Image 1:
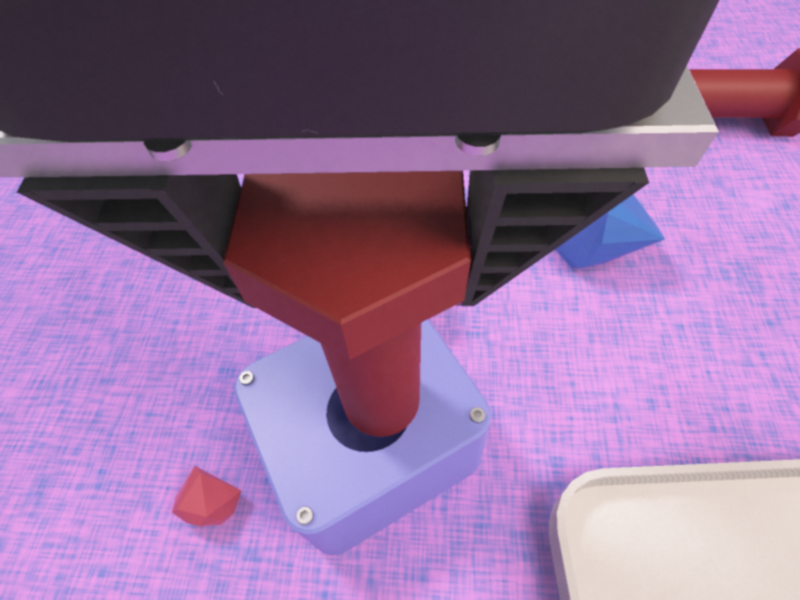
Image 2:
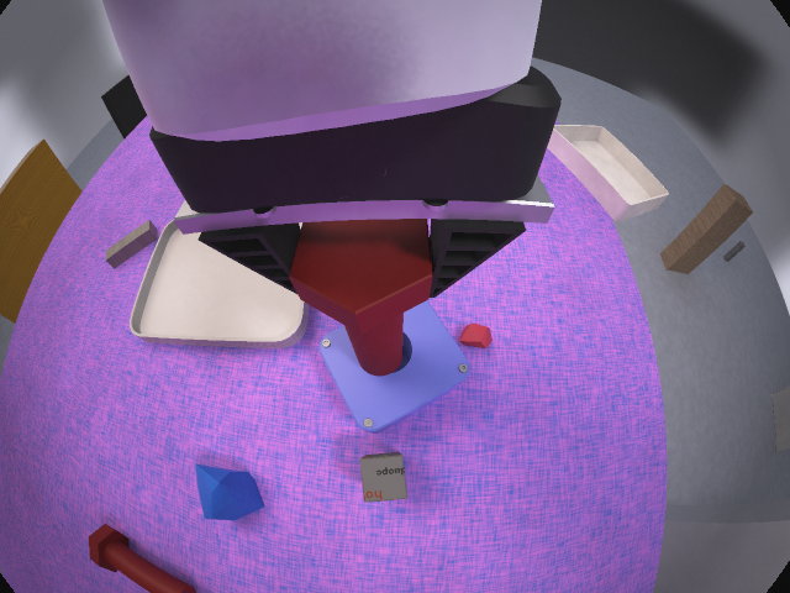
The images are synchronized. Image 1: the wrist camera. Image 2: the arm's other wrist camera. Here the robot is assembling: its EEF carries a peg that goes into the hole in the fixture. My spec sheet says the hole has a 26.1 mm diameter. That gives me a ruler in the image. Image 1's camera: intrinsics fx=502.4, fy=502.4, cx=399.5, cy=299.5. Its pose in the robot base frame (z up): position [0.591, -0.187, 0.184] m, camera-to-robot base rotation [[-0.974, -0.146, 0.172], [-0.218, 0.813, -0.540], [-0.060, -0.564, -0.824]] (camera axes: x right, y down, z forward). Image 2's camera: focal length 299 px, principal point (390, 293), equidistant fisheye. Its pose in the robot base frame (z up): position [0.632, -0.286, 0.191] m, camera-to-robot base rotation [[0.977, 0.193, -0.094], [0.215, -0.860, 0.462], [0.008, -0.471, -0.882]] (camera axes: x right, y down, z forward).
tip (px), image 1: (381, 398)
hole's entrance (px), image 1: (368, 409)
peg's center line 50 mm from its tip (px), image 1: (368, 318)
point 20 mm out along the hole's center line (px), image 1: (360, 381)
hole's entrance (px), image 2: (387, 349)
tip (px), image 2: (379, 354)
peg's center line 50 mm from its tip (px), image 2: (371, 308)
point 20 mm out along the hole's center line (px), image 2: (387, 336)
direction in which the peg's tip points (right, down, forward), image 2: [0.03, 0.52, 0.85]
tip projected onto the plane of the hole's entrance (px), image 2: (379, 355)
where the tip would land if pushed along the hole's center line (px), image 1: (381, 399)

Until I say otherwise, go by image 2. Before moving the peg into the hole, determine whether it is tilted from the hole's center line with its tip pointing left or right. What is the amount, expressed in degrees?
right, 2 degrees

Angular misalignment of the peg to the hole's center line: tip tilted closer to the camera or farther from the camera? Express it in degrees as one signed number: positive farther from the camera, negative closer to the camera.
-3

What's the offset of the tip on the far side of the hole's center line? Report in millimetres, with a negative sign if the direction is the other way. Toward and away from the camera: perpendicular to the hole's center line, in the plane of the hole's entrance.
-3

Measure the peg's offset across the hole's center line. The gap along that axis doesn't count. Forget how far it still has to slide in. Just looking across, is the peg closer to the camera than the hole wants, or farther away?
closer
